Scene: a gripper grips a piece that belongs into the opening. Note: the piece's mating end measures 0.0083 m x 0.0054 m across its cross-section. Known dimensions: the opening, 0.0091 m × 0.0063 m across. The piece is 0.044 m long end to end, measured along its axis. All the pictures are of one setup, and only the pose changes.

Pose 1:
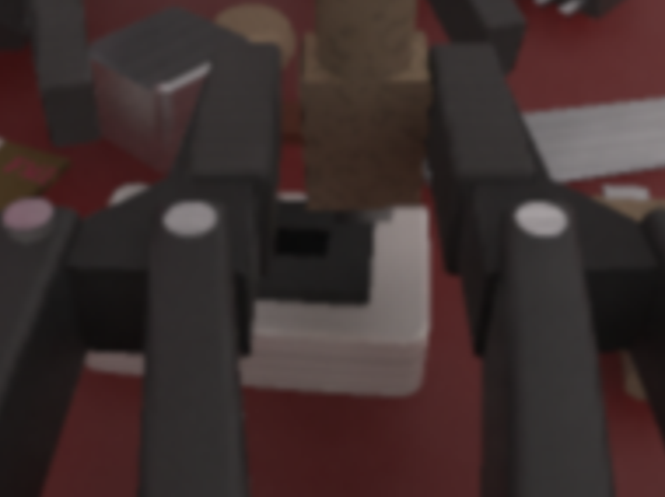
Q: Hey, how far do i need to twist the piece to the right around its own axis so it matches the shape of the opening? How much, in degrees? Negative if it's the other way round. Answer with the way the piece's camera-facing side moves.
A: -4.7
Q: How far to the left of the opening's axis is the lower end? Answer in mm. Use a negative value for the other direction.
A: -9.5
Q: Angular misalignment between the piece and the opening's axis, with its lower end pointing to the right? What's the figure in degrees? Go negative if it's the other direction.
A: 1.4
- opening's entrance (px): x=297, y=241
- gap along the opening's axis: 8.3 mm

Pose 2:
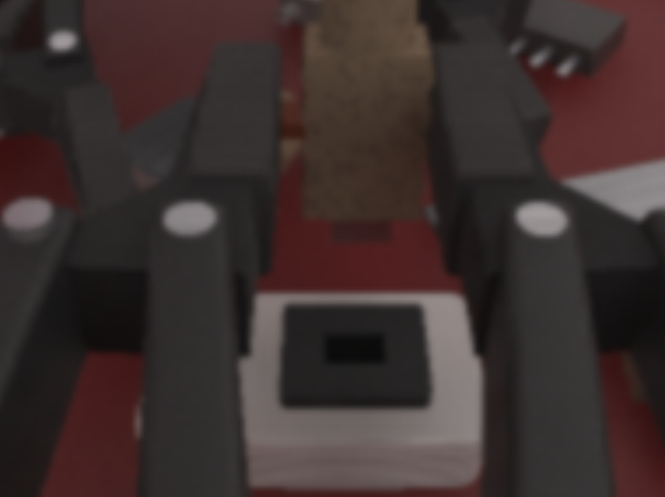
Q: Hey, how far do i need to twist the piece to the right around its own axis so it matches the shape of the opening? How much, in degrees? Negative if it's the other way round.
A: 0.0
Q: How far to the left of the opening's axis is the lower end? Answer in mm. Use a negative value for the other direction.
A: 0.0
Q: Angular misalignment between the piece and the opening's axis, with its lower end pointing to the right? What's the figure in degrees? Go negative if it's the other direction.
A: 0.0
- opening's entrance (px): x=354, y=347
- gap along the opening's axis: 23.8 mm

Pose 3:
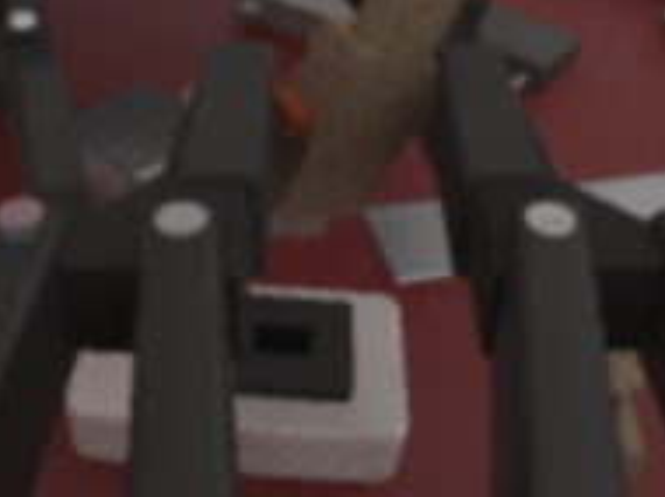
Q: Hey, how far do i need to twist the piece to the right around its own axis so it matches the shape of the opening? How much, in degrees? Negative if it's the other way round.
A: -29.6
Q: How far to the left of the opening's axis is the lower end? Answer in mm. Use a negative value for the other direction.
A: 1.0
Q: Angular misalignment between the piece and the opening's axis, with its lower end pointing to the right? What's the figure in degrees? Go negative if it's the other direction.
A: -20.0
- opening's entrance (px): x=282, y=339
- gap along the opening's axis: 28.0 mm

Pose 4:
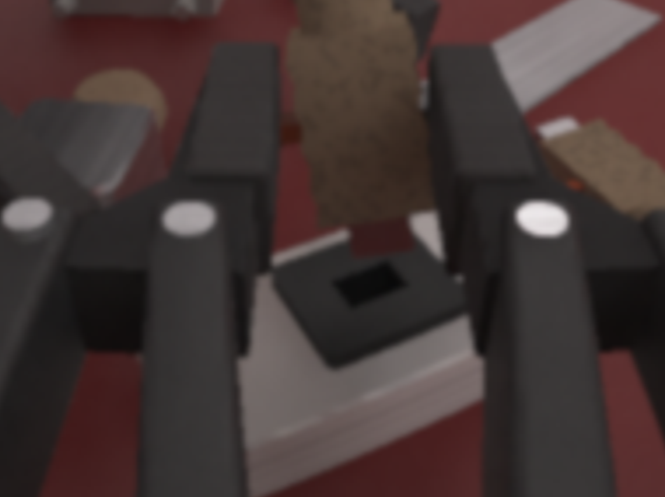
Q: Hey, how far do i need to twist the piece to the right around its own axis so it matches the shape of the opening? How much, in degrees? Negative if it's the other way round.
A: 27.1
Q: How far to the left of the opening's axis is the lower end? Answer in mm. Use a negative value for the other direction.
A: -1.9
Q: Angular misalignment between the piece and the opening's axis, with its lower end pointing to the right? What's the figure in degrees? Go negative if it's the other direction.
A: 8.7
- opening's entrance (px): x=369, y=283
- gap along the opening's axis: 10.3 mm

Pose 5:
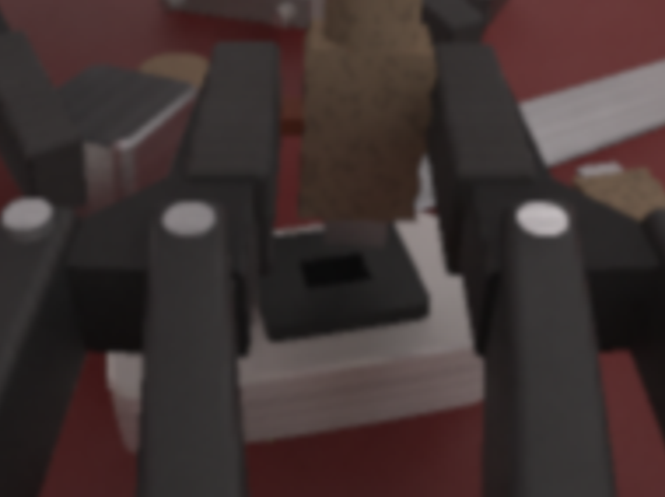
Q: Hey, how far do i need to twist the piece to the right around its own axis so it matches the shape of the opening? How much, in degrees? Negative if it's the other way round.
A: 12.3
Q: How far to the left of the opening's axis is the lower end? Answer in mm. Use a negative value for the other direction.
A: -2.6
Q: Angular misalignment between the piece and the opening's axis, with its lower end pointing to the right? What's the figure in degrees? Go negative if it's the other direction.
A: -3.3
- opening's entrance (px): x=334, y=269
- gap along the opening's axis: 6.7 mm

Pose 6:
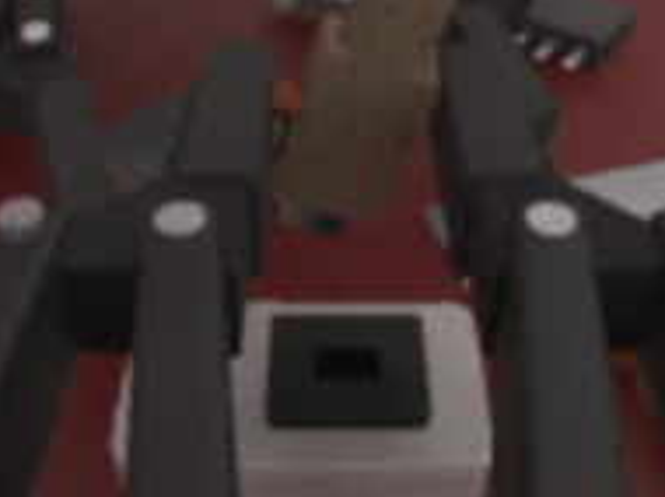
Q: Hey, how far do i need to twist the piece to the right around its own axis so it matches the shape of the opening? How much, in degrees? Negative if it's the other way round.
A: 2.6
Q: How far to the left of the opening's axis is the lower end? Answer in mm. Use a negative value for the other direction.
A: 5.7
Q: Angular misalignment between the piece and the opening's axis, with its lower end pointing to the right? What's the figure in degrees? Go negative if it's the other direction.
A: -17.3
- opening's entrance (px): x=347, y=362
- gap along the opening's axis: 18.2 mm

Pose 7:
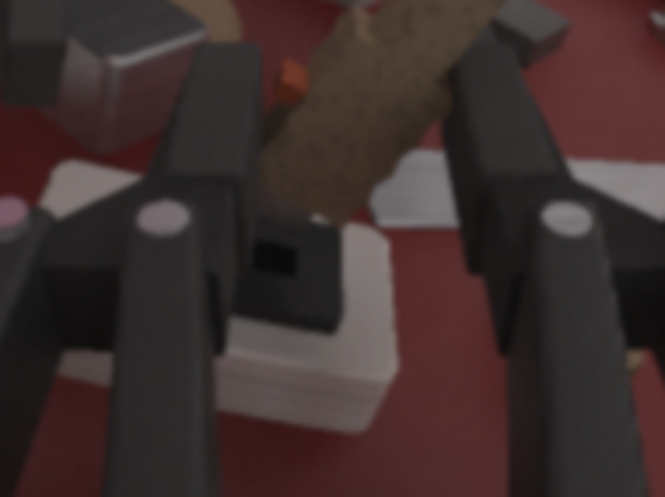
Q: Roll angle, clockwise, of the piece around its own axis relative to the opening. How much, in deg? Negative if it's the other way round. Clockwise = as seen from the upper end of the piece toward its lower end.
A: -0.1
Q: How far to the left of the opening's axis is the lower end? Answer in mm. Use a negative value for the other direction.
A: 0.8
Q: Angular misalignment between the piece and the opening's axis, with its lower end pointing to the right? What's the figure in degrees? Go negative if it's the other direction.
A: -18.8
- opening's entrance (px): x=264, y=255
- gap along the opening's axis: 6.9 mm

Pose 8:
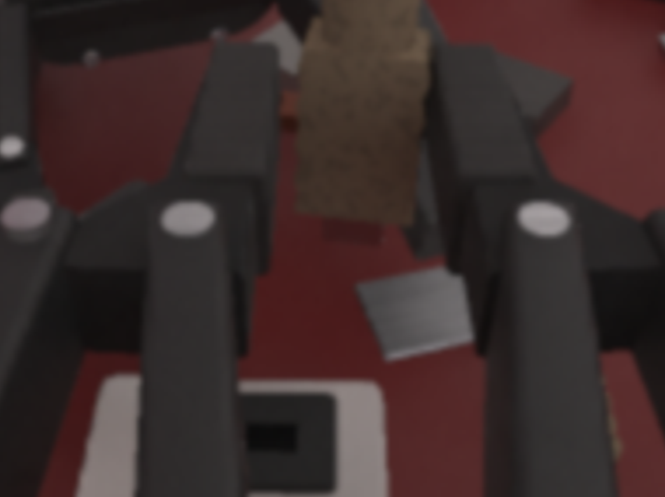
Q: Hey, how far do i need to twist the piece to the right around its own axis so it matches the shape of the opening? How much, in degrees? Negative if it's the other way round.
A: 8.5
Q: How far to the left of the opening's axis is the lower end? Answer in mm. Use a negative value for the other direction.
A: -12.9
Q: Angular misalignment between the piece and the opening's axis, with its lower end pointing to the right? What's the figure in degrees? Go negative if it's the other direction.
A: -2.0
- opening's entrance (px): x=270, y=436
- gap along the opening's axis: 46.6 mm
